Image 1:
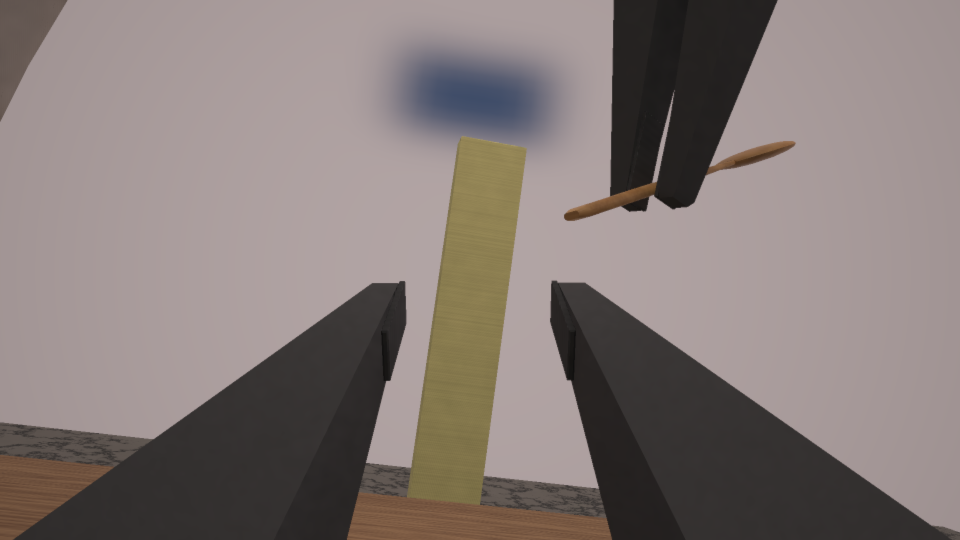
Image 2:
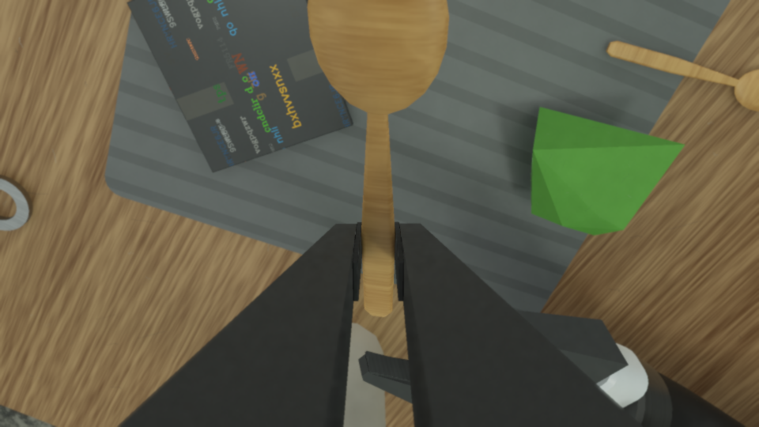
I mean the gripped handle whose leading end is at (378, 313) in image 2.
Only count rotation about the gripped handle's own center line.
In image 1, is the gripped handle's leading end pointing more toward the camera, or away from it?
Toward

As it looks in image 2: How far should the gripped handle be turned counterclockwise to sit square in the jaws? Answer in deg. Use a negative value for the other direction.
8.4

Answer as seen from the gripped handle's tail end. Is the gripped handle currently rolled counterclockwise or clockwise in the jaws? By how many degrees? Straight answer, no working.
Clockwise, 8.4°

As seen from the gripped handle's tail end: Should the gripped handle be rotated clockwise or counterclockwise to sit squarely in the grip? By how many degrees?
Counterclockwise, 8.4°

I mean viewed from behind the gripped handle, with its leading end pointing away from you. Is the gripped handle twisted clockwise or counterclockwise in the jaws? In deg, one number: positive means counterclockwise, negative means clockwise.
-8.4
